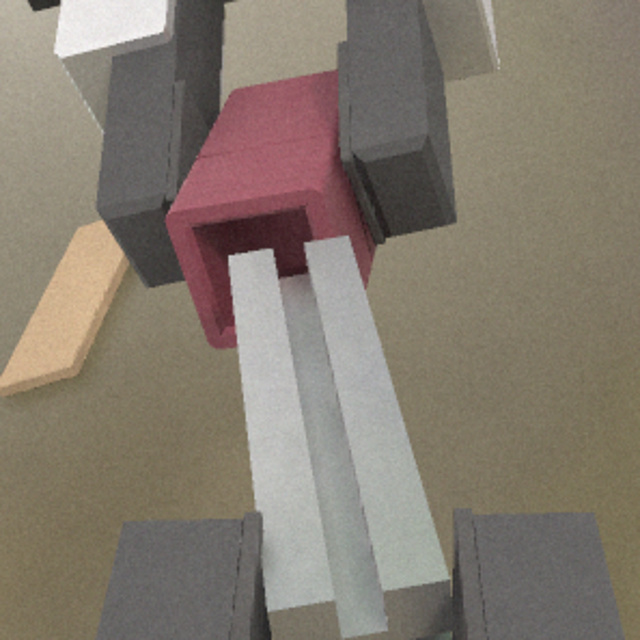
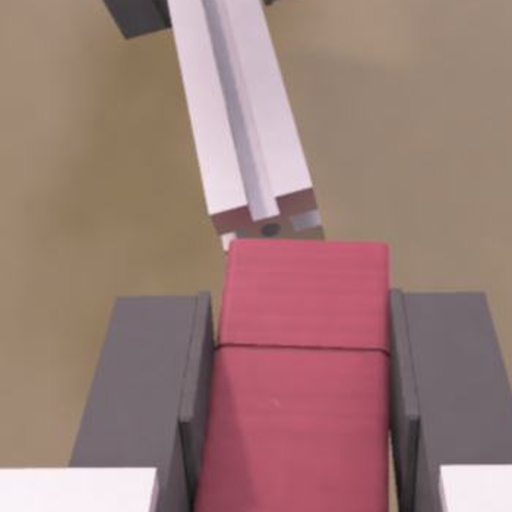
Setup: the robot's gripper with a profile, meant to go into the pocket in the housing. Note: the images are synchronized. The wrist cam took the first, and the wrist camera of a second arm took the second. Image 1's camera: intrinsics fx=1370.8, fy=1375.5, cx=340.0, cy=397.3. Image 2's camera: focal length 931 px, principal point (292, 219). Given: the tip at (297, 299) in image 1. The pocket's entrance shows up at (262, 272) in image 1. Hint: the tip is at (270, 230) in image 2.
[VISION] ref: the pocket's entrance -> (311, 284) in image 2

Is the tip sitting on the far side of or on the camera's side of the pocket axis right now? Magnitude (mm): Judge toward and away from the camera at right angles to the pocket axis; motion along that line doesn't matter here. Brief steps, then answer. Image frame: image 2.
Image 2: tip at (270, 230), pocket at (311, 284)
Image 1: tip at (297, 299), pocket at (262, 272)
Let g be the gap along the axis, d the offset away from image 2's camera, and s the offset to the right in image 2
s ≈ -8.6 mm
In image 2 it looks 10.0 mm out along the axis: 0.84 g - 0.54 d - 0.02 s = 10.0
In image 1 it looks 2.1 mm out along the axis: 0.54 g + 0.65 d + 0.53 s = 2.1
Solving: g = 11.9 mm, d = 0.3 mm
Final answer: far side, 0.3 mm
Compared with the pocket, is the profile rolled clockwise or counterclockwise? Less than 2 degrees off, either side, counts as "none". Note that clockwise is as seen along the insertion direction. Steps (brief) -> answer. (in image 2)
Across its tip, its midline runs from (221, 243) to (320, 216)
Matched to the pocket, that would run from (220, 240) to (320, 220)
So it's rolled about 7° clockwise
Final answer: clockwise
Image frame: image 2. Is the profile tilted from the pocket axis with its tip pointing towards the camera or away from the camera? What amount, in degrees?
towards, 1 degree
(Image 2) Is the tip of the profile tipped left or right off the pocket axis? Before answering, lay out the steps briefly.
Tip at (270, 230)
50 mm back along its center line: (228, 56)
If it were straight, that would be at (288, 53)
The difference has a component of 58.7 px left
At about 4.4 px/mm, that's 58.7 / 4.4 = 13.3 mm
Its back end leans asin(13.3 / 50) = 15° that way, so its tip points right
Final answer: right
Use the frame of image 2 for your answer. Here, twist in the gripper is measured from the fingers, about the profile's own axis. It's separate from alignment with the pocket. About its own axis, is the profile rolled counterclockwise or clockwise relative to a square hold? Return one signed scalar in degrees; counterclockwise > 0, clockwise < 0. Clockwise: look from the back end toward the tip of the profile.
6
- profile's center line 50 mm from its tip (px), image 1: (330, 466)
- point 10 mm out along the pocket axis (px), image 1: (251, 302)
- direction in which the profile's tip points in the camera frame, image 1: [-0.12, -0.51, 0.85]
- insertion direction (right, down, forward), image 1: [0.14, -0.58, 0.81]
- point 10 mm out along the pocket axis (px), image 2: (313, 241)
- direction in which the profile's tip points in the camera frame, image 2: [0.20, 0.78, -0.59]
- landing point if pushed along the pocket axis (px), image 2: (265, 281)
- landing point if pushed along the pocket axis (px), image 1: (308, 263)
